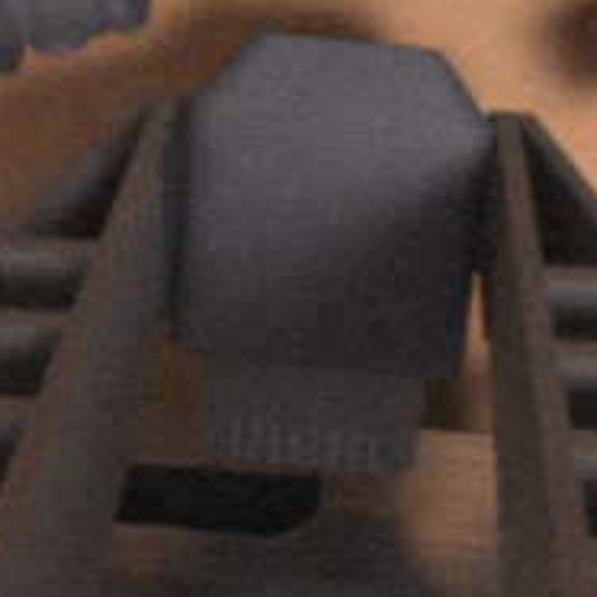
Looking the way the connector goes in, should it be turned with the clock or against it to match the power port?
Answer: With it
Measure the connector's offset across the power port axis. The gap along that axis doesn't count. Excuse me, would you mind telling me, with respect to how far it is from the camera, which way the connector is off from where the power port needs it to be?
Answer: Too near the camera
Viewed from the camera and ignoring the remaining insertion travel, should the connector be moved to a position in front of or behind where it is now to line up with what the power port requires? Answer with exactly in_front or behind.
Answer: behind
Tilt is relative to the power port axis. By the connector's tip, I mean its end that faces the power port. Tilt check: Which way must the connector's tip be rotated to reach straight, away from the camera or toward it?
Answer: The tip must be rotated 21° away from the camera.
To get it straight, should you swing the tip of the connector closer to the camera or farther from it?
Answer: farther
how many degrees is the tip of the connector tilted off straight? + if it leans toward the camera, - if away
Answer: +21°
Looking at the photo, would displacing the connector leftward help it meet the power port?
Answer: Yes
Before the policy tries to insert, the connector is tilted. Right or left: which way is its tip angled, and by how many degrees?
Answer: Left, 5 degrees
